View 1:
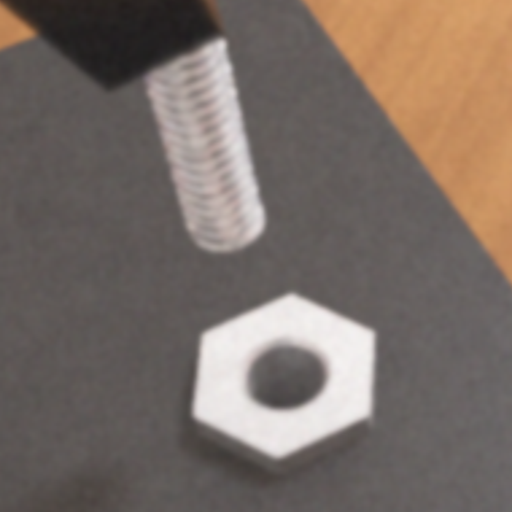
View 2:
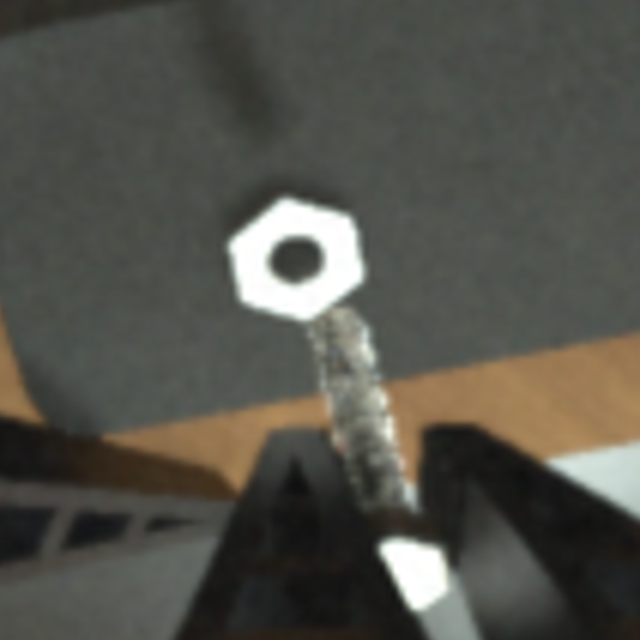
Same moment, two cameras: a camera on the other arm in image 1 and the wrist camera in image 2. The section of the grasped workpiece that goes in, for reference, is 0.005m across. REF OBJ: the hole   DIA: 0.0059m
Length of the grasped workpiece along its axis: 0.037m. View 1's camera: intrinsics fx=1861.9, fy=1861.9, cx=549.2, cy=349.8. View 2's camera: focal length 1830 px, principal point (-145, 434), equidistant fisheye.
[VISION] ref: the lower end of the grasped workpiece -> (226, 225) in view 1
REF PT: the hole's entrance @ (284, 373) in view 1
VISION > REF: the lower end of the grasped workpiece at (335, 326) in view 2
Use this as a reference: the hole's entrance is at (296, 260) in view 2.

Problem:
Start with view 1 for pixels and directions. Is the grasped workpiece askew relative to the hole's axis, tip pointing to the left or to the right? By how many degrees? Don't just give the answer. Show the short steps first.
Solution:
Tip at (226, 225)
10 mm back along its center line: (199, 120)
If it were straight, that would be at (203, 121)
The difference has a component of 3.6 px to the left
At about 16.41 px/mm, that's 3.6 / 16.41 = 0.2 mm
Its back end leans asin(0.2 / 10) = 1° that way, so its tip points to the right
So: Right, 1°
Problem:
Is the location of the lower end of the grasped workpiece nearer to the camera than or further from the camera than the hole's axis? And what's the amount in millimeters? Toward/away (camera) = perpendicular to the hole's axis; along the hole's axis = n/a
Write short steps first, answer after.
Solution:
View 1: tip at (226, 225), hole at (284, 373)
View 2: tip at (335, 326), hole at (296, 260)
Let g be the gap along the axis, d the offset away from view 1's camera, and s the offset to the right in view 1
s ≈ -1.8 mm
In view 1 it looks 10.4 mm out along the axis: 0.59 g + 0.81 d + 0.01 s = 10.4
In view 2 it looks 2.4 mm across the axis (right is positive): 0.96 d - 0.28 s = 2.4
Solving: g = 14.9 mm, d = 2.0 mm
So: Further, 2.0 mm
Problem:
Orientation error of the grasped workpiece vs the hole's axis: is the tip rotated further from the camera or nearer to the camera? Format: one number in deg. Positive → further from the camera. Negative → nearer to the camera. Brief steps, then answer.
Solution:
If it were straight, the grasped workpiece would be seen about 41° from end-on
It's seen about 42° from end-on
Its back end leans 42 - 41 = 1° further from the camera, so its tip points nearer to the camera
So: -1
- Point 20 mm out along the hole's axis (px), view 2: (319, 372)
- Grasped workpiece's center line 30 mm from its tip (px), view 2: (384, 522)
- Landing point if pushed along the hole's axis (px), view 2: (317, 246)
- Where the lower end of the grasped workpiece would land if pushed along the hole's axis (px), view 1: (255, 357)
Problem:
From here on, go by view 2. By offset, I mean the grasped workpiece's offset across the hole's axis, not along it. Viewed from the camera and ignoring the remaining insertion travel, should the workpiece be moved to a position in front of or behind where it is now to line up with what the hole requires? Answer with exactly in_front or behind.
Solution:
behind
